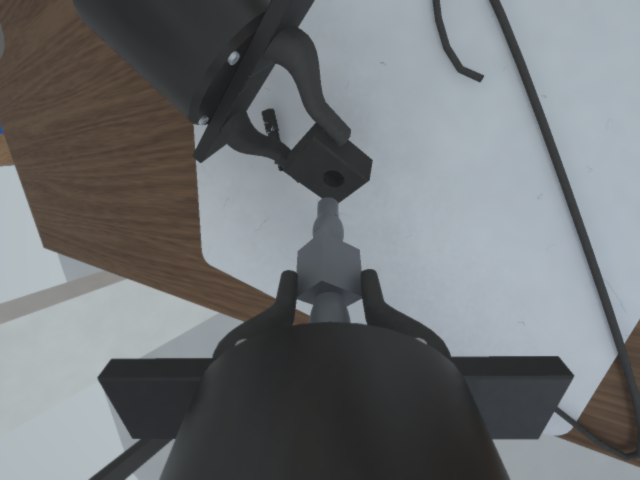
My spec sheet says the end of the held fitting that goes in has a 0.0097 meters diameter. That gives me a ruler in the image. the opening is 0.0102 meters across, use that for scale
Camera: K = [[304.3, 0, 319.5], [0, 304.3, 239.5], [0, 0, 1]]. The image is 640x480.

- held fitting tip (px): (327, 204)
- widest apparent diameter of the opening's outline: 22 px
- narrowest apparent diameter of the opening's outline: 16 px
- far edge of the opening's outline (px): (331, 187)
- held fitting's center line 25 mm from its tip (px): (328, 248)
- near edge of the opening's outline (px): (335, 171)
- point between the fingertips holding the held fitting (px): (329, 278)
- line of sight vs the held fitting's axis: 45 degrees
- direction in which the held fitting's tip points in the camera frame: [0.00, -0.78, 0.62]
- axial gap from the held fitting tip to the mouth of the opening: 11.6 mm
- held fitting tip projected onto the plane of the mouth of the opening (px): (332, 187)
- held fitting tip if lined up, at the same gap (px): (328, 197)
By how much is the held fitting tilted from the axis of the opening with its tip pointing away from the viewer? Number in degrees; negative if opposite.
3
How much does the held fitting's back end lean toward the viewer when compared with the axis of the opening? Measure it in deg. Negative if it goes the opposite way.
3
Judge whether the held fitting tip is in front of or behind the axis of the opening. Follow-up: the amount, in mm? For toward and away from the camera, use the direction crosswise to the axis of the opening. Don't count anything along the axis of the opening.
4.7 mm behind
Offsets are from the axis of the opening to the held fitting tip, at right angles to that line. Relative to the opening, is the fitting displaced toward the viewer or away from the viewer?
Away from the viewer
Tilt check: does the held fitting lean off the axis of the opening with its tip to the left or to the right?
left
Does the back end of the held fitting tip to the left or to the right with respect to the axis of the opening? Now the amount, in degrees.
11 degrees right
